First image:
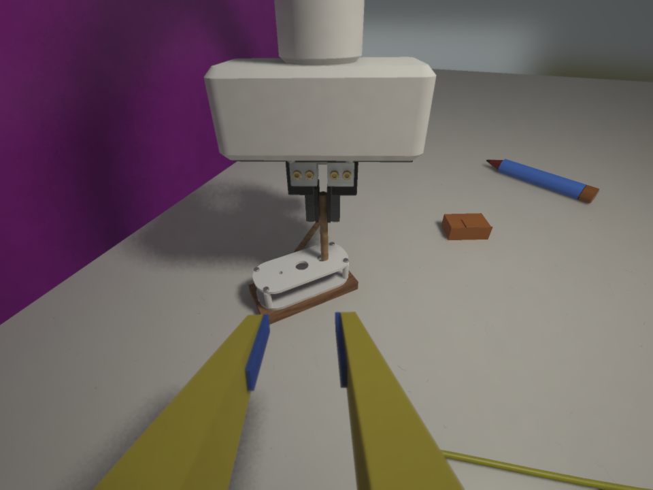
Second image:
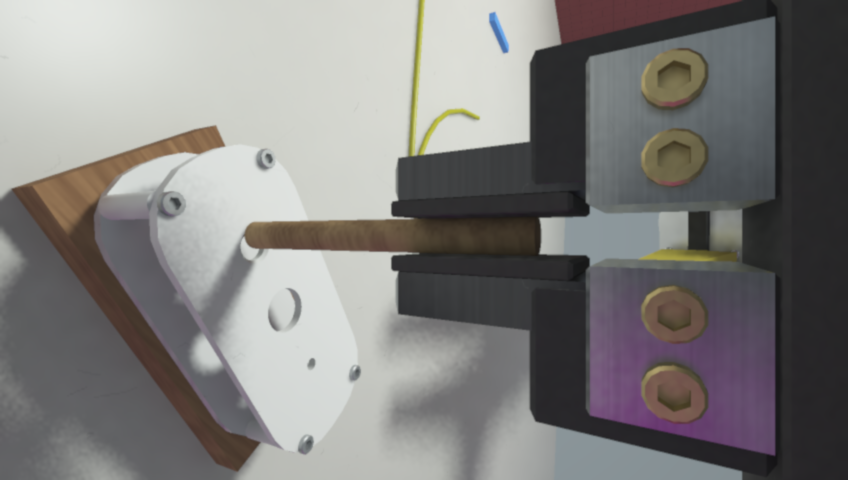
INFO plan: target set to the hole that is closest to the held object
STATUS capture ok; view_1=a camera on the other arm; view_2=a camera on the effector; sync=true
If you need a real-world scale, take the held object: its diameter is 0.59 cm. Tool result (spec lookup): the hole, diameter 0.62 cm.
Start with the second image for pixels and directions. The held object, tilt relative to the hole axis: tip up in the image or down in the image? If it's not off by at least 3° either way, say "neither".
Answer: neither
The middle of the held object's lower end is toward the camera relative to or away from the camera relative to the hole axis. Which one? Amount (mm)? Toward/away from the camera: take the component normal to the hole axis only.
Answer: 0 mm
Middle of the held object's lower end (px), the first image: (324, 258)
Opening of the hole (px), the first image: (321, 258)
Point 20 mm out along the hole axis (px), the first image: (321, 238)
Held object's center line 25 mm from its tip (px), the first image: (324, 233)
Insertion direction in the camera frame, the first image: [0.01, 0.77, 0.63]
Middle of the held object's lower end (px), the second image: (255, 235)
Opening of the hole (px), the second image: (255, 246)
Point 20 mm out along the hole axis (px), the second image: (327, 247)
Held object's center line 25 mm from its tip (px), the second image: (349, 235)
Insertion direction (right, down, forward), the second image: [-0.90, 0.00, 0.44]
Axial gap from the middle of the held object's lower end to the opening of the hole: 0 mm
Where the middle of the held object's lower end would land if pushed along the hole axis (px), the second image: (255, 235)
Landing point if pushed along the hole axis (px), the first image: (324, 258)
